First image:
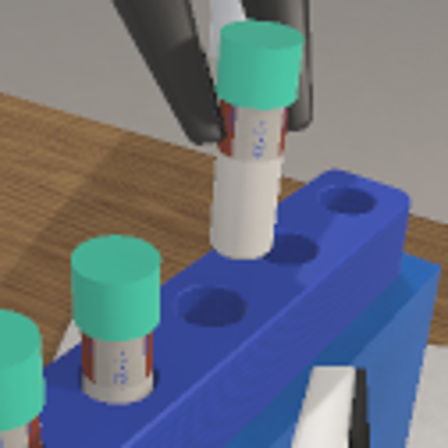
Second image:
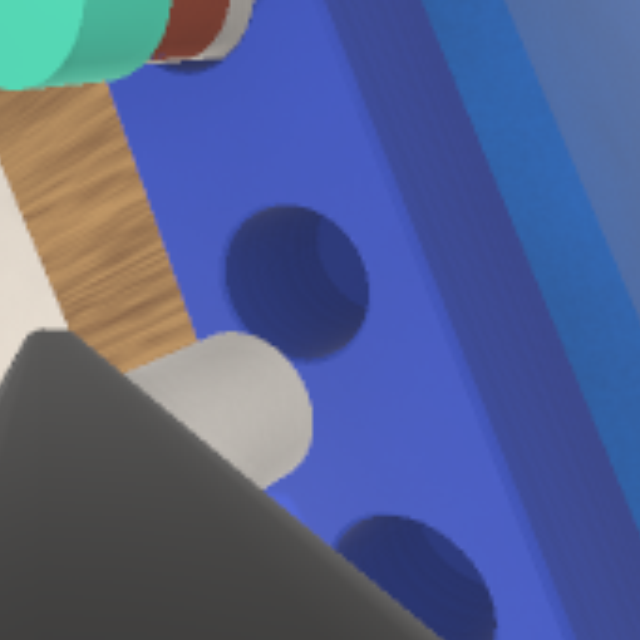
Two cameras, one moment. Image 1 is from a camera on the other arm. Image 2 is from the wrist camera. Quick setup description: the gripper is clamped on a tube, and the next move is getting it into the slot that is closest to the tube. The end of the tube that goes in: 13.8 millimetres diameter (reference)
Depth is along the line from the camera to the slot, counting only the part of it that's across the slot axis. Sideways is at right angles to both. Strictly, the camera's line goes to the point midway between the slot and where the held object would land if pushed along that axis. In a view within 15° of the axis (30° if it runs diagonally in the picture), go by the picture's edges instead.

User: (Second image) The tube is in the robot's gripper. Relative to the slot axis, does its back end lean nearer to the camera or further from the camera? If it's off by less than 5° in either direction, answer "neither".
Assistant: neither
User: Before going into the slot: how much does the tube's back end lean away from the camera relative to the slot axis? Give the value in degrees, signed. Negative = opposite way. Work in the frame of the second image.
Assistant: 2
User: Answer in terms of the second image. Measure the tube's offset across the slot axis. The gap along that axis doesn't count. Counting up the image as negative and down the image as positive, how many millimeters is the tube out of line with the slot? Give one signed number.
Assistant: +8.4 mm
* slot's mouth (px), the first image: (210, 305)
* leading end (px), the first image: (240, 244)
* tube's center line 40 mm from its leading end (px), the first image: (257, 75)
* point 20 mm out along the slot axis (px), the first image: (214, 226)
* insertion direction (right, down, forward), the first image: [-0.11, 0.89, 0.44]
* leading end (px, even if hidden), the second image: (250, 402)
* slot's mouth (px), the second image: (291, 282)
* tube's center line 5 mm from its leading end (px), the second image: (220, 418)
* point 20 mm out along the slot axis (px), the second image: (180, 328)
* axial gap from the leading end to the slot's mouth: 11.9 mm
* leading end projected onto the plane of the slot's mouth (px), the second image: (310, 368)
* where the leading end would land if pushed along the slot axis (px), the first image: (237, 289)
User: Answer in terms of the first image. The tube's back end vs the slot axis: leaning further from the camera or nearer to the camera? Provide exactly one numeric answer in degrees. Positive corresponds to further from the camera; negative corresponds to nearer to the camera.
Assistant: -1
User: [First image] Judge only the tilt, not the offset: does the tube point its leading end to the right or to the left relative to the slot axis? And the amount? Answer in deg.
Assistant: left, 1°
